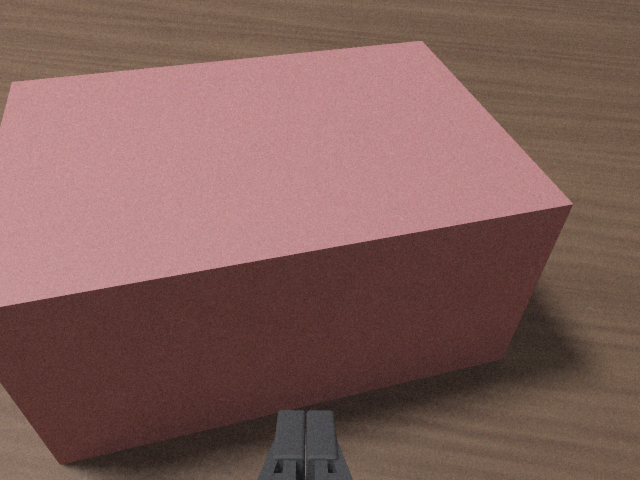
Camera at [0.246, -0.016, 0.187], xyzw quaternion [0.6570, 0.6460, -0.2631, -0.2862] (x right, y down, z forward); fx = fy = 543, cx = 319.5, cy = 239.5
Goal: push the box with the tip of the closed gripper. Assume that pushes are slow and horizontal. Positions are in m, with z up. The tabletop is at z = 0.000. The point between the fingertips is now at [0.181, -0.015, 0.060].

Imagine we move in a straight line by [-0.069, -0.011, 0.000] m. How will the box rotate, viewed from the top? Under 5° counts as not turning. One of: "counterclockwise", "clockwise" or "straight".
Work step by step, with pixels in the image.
The push goes from [305, 423] to [270, 232].
In the image, it goes mostly up.
The center of mass is at [264, 224]. Projected to the push's height, it's at [262, 188].
The push's line passes through the center of mass.
Pushing up, through the center of mass, slides it with almost no turn.
Answer: straight

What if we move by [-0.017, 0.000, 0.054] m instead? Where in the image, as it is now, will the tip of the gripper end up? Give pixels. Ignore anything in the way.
[306, 216]

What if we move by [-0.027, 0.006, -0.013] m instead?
[324, 359]

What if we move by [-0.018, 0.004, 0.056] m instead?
[329, 207]
